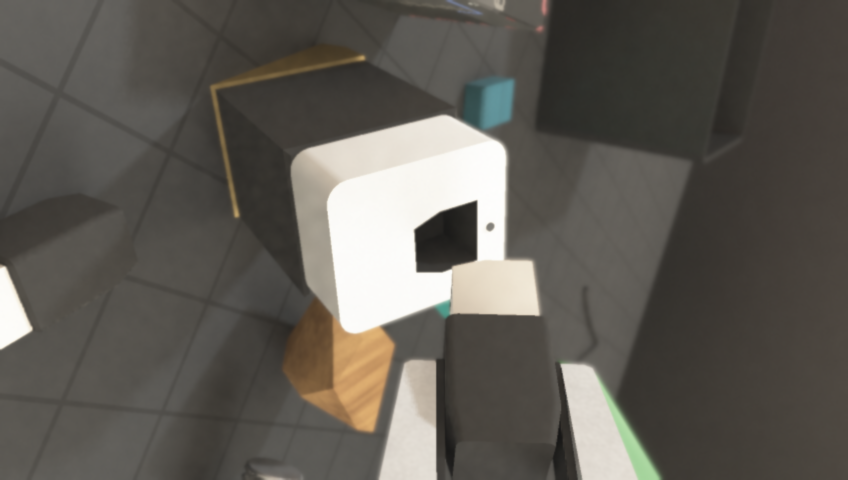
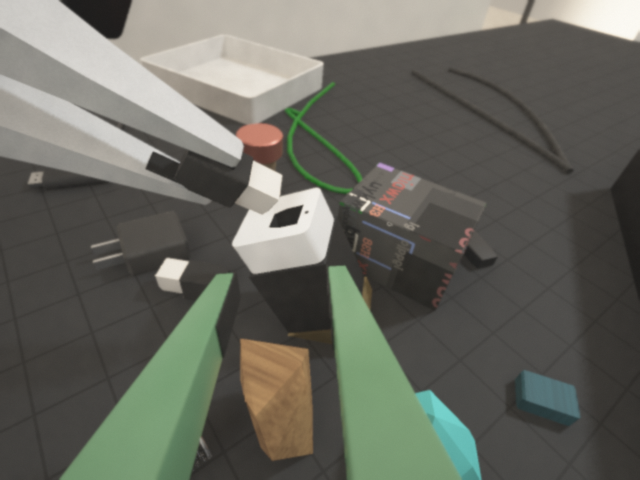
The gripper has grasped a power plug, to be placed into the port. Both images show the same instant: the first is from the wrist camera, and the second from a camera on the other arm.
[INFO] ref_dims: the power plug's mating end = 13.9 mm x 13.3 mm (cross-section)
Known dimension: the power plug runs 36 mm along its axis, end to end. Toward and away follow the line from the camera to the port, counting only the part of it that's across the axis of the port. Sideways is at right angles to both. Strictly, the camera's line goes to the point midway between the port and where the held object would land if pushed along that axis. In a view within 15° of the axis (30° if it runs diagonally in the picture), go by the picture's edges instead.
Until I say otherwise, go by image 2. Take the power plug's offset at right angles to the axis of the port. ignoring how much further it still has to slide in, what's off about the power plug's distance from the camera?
it's too close
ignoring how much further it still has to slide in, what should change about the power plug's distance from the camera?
make it farther
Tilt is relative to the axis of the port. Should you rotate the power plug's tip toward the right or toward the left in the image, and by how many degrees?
Toward the left, 34°
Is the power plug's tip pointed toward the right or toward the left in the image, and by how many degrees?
Toward the right, 34°
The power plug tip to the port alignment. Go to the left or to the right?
right
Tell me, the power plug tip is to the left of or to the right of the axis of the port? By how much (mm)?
left, 0.9 mm
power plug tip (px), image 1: [489, 284]
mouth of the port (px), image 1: [447, 240]
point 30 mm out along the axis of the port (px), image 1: [545, 318]
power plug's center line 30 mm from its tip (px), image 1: [499, 429]
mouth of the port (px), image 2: [285, 217]
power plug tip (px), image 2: [272, 197]
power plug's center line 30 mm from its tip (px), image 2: [200, 163]
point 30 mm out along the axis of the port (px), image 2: [252, 157]
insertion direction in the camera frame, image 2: [0.37, 0.73, 0.57]
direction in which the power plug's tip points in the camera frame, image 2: [0.82, 0.36, 0.45]
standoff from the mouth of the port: 12.9 mm
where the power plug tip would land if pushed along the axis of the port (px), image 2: [285, 221]
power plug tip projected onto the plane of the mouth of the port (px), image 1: [451, 253]
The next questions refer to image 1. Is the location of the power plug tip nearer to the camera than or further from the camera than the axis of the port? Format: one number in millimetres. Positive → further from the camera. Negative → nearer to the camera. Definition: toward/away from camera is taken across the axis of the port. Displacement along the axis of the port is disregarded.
3.0
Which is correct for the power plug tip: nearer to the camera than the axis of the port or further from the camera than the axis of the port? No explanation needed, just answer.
further
